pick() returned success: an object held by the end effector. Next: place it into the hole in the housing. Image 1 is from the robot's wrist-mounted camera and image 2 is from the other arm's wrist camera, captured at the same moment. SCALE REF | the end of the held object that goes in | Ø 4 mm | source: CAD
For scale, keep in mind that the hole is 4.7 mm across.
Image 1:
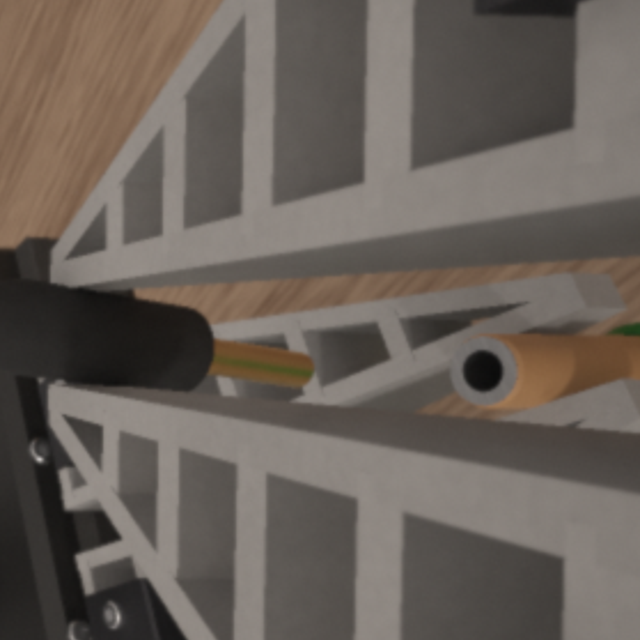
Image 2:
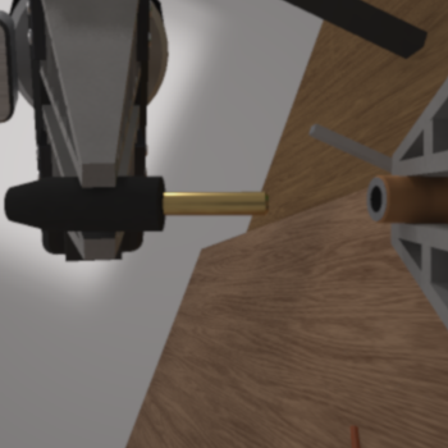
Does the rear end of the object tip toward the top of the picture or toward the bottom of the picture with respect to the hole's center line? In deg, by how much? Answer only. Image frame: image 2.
1° down
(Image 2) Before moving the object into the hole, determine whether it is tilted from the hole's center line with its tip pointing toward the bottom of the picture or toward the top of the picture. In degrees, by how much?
1° up
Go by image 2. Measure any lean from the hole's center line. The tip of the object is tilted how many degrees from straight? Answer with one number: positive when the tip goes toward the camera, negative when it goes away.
+13°
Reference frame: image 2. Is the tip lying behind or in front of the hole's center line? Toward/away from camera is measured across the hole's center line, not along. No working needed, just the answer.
in front
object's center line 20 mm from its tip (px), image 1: [161, 348]
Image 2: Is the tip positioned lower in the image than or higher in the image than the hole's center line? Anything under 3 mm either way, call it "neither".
neither
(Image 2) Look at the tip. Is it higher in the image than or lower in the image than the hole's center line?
lower
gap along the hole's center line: 19.7 mm
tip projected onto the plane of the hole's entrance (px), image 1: [457, 371]
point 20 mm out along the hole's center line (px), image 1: [320, 369]
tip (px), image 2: [268, 203]
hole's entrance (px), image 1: [482, 371]
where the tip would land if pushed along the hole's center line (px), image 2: [383, 205]
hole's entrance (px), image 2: [376, 199]
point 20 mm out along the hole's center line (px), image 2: [262, 196]
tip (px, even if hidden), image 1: [301, 370]
